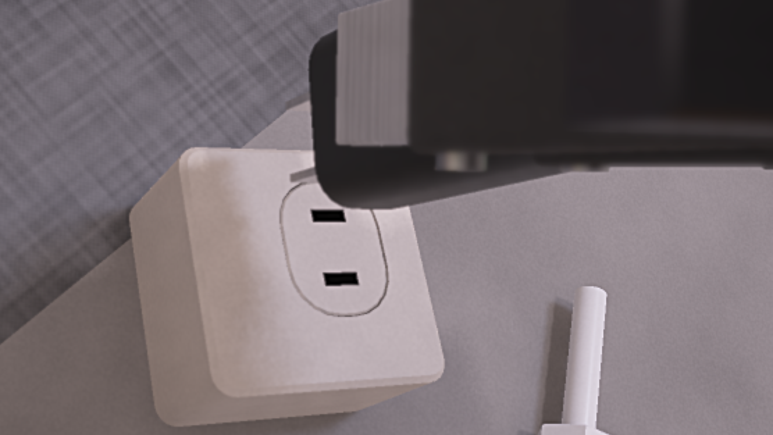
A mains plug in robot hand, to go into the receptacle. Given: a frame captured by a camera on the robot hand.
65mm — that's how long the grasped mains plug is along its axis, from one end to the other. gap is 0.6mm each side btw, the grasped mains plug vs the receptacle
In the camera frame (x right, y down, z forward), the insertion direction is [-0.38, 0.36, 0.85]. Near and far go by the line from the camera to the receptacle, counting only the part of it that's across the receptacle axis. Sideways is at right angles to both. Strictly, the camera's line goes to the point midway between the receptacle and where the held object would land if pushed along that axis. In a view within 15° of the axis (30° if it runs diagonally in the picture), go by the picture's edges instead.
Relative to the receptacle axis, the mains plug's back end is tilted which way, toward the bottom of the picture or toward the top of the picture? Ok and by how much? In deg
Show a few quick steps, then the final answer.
Tip at (302, 143)
10 mm back along its center line: (333, 132)
If it were straight, that would be at (331, 118)
The difference has a component of 12.9 px toward the bottom of the picture
At about 6.01 px/mm, that's 12.9 / 6.01 = 2.1 mm
Its back end leans asin(2.1 / 10) = 12° that way, so its tip points toward the top of the picture
Answer: Down, 12°
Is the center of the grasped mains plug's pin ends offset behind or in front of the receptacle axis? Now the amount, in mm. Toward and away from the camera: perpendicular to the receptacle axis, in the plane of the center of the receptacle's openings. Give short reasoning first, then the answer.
Tip at (302, 143), receptacle at (334, 247)
Gap along the axis ≈ 17.2 mm
Pushed straight in, it lands at (259, 181)
Its miss has a component of 19.6 px toward the viewer
Scale that way ≈ 4.29 px/mm
Offset = 19.6 / 4.29 = 4.6 mm
Answer: In front, 4.6 mm
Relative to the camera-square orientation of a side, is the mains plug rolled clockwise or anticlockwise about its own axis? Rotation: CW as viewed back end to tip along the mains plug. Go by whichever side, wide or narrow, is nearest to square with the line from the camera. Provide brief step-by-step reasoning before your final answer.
Across its tip, its midline runs from (300, 103) to (304, 183)
Square to the camera, that would run from (288, 104) to (315, 181)
So it's rolled about 19° clockwise
Answer: Clockwise
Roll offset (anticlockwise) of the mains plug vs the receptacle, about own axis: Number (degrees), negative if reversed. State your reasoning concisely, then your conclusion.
Across its tip, its midline runs from (300, 103) to (304, 183)
Matched to the receptacle, that would run from (300, 103) to (304, 183)
So it's rolled about 0°
Answer: 0
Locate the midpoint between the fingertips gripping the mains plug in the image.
(449, 84)
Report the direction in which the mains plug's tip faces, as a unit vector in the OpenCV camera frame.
[-0.42, 0.12, 0.90]
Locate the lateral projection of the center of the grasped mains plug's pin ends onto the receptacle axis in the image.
(383, 214)
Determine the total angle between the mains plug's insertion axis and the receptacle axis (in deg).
14°
